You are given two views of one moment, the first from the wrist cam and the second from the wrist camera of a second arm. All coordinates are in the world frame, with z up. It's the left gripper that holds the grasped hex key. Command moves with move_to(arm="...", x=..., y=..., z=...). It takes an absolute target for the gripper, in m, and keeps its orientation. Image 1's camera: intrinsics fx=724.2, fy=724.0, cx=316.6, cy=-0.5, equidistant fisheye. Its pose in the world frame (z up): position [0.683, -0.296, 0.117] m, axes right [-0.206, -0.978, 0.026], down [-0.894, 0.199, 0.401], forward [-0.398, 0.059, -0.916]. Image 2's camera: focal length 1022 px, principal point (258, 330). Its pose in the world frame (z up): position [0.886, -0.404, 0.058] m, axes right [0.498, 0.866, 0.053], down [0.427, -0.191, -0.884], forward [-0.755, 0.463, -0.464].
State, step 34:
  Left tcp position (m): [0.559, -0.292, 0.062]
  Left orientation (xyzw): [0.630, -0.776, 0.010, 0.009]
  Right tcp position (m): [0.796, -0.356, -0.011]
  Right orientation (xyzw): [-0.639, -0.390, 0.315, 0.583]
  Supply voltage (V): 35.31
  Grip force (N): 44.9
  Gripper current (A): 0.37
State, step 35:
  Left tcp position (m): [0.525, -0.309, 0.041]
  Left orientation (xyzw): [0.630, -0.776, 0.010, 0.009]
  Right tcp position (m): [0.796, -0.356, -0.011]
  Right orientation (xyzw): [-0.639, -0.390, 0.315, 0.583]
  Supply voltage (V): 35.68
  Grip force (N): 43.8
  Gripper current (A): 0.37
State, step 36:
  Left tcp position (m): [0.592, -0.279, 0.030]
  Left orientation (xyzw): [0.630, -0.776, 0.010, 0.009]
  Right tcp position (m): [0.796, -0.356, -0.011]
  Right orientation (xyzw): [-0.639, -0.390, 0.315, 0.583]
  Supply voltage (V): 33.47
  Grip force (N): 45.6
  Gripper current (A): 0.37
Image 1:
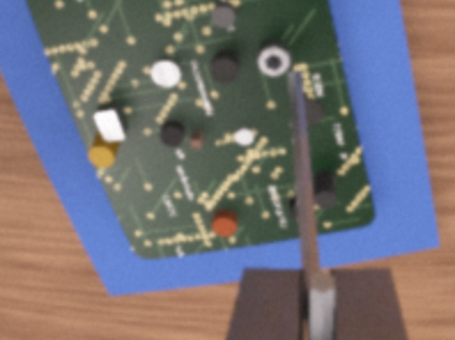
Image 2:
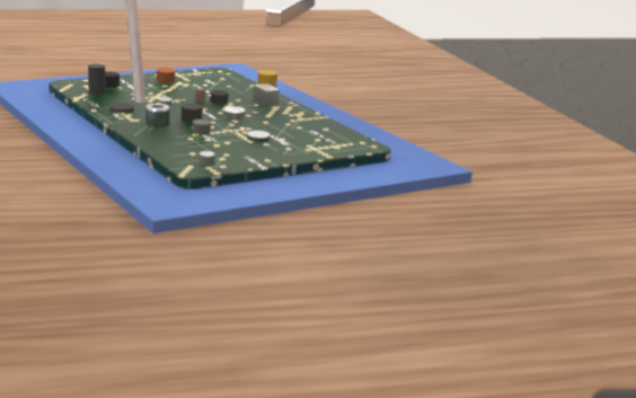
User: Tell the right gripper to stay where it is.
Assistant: move_to(arm="right", x=0.796, y=-0.356, z=-0.011)

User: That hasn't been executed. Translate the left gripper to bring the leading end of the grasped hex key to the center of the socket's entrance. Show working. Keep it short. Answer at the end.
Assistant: Now at [0.592, -0.279, 0.030]
Move by [0.004, 0.004, 0.000]
x: 0.592 + 0.004 = 0.596
y: -0.279 + 0.004 = -0.275
z: 0.030 + 0.000 = 0.030
=> move_to(arm="left", x=0.596, y=-0.275, z=0.030)
